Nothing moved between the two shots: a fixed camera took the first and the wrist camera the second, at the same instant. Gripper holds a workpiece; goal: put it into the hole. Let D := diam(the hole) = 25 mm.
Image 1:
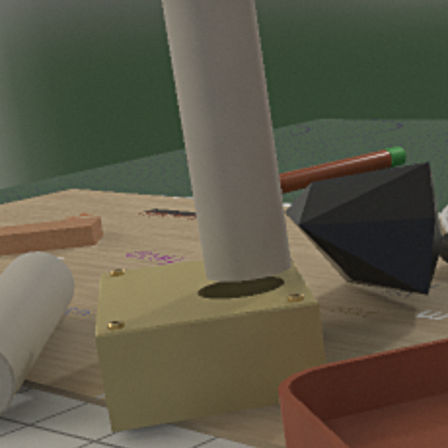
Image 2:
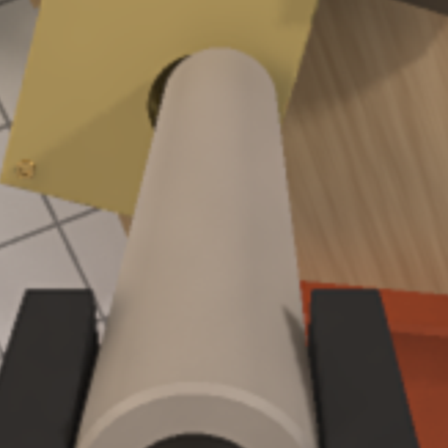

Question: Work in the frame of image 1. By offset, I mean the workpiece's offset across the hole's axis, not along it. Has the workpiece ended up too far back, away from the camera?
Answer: Yes

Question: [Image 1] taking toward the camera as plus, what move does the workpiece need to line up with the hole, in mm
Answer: +3.5 mm
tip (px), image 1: (249, 270)
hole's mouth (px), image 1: (241, 287)
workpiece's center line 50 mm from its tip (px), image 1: (222, 97)
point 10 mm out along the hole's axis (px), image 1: (236, 253)
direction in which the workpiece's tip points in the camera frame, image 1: [0.10, 0.96, 0.28]
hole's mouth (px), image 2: (203, 106)
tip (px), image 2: (220, 102)
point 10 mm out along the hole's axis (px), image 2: (201, 122)
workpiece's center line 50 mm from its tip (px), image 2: (214, 199)
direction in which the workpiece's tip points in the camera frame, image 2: [0.01, -0.21, 0.98]
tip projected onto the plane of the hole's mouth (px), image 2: (220, 96)
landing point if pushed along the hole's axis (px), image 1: (250, 283)

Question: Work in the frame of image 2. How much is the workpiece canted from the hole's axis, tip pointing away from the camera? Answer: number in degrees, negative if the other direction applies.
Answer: 0

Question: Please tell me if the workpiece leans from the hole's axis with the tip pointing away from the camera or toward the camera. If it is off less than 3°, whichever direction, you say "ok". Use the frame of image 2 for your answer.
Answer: ok
